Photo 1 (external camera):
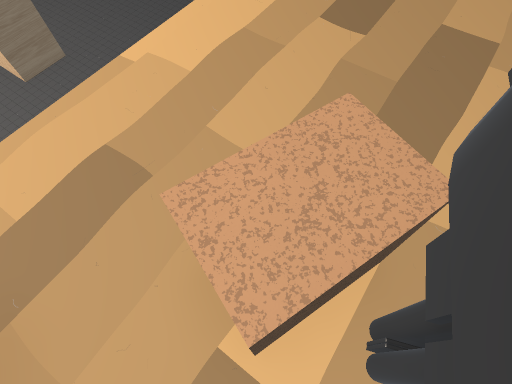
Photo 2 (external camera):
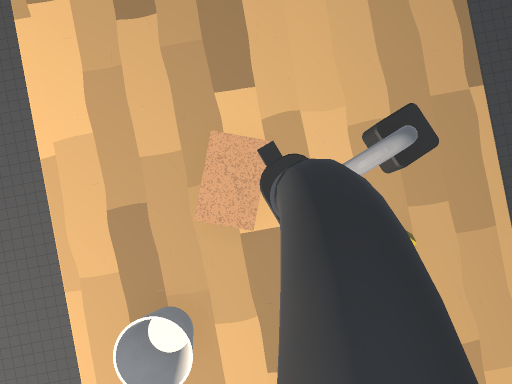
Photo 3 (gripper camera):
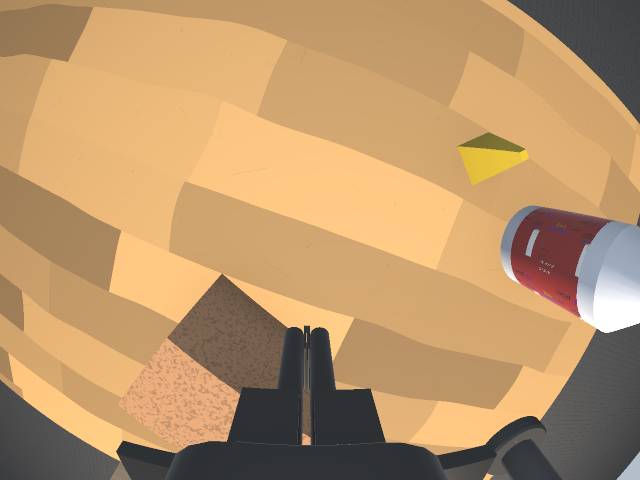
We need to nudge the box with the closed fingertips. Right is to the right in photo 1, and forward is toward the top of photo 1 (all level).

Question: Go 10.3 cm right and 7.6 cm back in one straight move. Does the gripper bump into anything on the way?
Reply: No.
